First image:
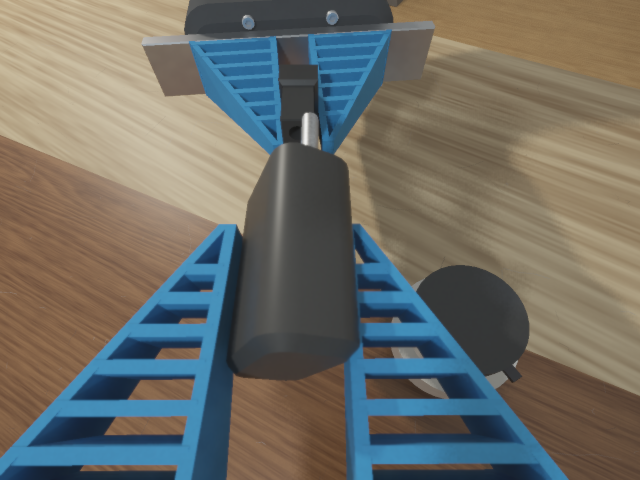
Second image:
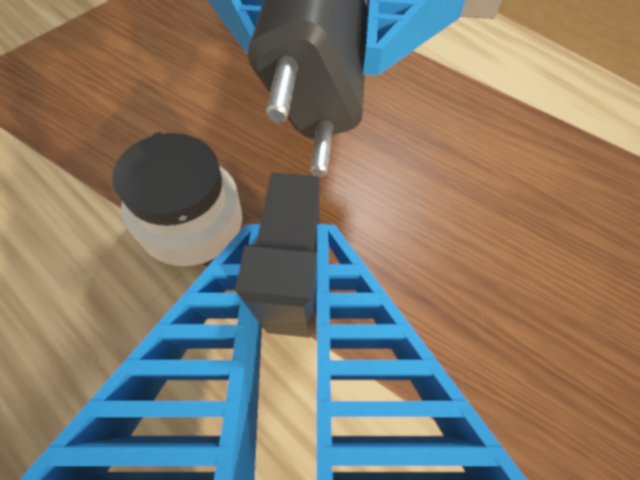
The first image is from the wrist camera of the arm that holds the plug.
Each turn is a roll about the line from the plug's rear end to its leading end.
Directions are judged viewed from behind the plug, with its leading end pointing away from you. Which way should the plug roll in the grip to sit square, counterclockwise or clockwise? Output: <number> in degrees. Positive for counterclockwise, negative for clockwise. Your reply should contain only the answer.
26
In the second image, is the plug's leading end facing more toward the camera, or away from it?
Toward
